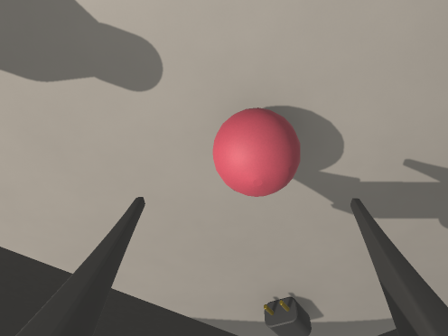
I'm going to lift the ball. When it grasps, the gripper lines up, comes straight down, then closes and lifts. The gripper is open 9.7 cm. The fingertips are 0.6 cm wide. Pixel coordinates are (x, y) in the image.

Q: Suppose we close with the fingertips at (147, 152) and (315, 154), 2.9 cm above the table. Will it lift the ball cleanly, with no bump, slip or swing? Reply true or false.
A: true
